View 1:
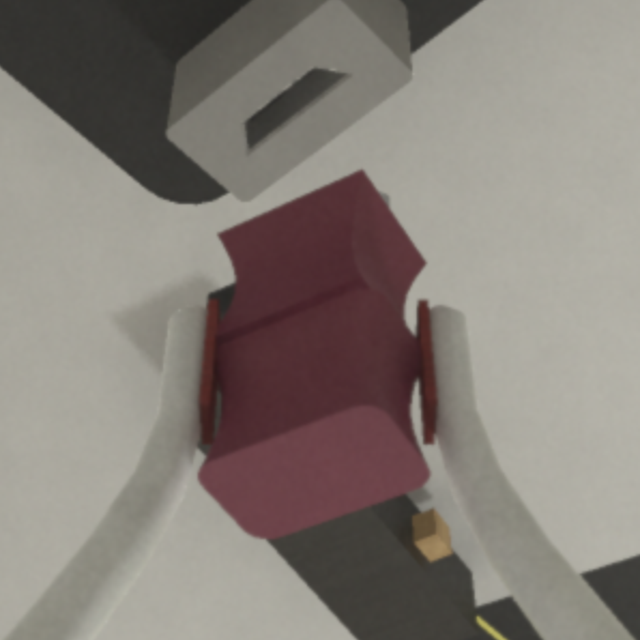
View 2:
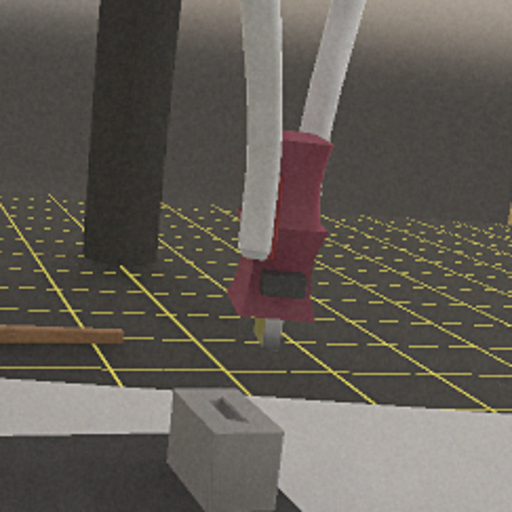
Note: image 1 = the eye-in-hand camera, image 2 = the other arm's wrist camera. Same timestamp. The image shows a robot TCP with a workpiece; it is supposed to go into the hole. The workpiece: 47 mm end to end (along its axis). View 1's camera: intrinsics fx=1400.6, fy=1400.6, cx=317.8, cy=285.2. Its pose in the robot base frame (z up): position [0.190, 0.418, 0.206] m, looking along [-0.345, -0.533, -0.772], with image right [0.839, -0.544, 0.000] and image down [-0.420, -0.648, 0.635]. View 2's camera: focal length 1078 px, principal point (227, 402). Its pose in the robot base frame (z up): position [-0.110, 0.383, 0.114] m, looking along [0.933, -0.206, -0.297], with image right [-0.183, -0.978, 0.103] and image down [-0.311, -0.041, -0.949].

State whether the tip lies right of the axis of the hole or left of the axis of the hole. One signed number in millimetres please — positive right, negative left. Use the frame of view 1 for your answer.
+5.2
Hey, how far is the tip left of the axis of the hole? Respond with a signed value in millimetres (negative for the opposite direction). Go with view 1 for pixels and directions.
-5.2
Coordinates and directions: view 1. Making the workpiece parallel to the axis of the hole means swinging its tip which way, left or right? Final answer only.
left
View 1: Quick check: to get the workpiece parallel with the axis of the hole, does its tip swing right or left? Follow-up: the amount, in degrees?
left, 1.6°
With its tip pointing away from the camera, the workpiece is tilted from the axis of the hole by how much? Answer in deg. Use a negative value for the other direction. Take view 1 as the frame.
-1.7
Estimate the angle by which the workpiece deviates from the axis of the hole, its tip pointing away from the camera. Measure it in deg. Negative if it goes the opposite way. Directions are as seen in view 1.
-1.7
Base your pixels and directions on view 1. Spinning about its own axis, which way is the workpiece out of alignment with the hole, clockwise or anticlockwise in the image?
It's out clockwise.
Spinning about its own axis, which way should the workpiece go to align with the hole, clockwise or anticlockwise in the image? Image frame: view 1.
It should go anticlockwise.
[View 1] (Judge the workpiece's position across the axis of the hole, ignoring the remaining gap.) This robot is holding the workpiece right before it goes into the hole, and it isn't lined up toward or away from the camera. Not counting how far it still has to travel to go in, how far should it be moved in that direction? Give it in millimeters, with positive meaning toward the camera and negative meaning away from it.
+5.7 mm
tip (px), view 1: (324, 209)
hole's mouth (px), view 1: (287, 105)
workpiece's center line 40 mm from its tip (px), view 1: (315, 427)
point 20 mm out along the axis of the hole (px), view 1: (285, 187)
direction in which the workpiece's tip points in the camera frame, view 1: [0.03, -0.66, 0.75]
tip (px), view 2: (264, 340)
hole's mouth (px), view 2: (226, 409)
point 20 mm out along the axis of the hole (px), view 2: (235, 327)
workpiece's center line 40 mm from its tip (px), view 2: (288, 169)
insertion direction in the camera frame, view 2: [-0.10, 0.95, 0.30]
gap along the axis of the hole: 17.0 mm
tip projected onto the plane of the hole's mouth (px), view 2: (256, 409)
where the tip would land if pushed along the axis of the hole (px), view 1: (323, 139)
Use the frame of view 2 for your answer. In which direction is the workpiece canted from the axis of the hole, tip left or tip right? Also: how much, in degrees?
left, 1.0°
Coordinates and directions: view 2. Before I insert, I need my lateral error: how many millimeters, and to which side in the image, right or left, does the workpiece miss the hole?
7.2 mm, right
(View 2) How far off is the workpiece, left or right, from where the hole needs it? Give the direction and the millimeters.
7.2 mm right
